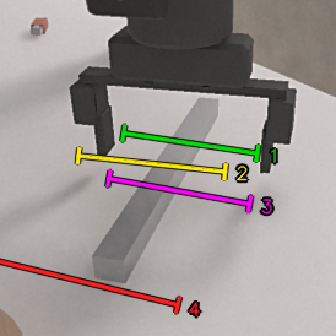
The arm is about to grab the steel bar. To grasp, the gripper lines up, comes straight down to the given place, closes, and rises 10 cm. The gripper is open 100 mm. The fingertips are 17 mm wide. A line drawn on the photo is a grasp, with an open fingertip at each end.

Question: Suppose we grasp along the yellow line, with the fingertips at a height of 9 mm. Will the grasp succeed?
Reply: Yes
